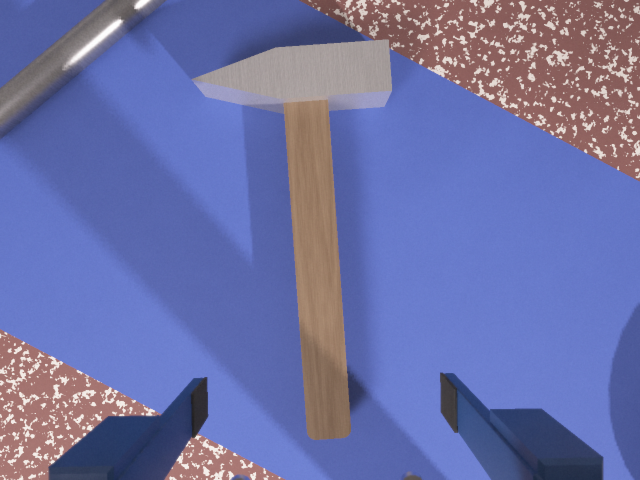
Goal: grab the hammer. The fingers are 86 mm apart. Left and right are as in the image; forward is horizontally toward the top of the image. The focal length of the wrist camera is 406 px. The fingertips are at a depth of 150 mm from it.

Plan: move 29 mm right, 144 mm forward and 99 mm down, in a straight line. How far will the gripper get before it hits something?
About 146 mm

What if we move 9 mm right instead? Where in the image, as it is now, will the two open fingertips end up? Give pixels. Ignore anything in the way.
(232, 397) and (465, 392)

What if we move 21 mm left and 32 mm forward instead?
(150, 309) and (383, 305)

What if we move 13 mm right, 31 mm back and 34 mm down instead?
(256, 434) and (445, 430)

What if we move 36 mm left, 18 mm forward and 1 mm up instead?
(109, 348) and (343, 344)

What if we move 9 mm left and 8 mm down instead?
(189, 388) and (410, 384)

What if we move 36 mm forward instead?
(207, 299) and (440, 294)
